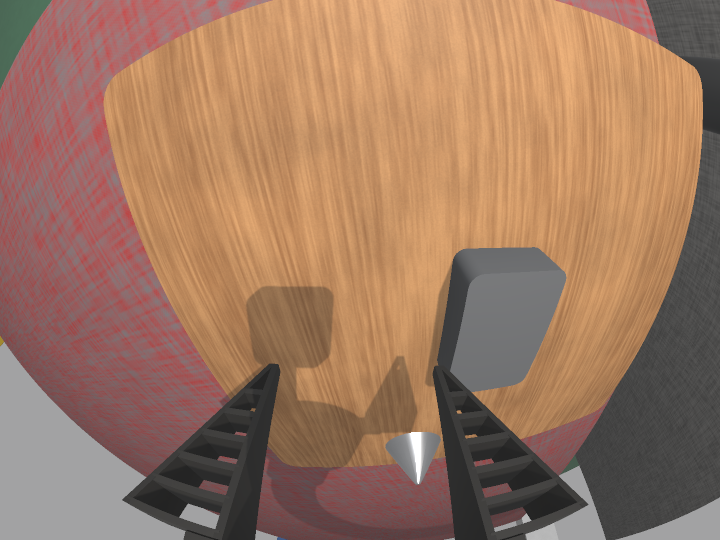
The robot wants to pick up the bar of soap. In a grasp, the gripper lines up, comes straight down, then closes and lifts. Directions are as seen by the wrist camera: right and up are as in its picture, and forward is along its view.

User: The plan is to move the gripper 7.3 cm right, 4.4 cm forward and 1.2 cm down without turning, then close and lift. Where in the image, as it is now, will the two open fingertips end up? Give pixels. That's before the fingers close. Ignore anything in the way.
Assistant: [427, 362] and [522, 354]

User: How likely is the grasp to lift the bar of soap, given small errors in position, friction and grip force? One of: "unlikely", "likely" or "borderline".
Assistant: likely

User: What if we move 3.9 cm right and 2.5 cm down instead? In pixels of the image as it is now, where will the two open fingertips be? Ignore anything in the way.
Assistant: [370, 422] and [505, 410]

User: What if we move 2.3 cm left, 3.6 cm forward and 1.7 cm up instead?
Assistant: [256, 314] and [376, 317]

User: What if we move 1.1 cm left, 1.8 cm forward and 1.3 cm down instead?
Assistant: [269, 378] and [401, 382]

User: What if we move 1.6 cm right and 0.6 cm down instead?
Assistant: [318, 381] and [468, 378]

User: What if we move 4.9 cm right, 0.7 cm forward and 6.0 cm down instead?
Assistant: [389, 470] and [504, 455]

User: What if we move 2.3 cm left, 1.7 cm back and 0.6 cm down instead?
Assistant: [215, 389] and [381, 401]
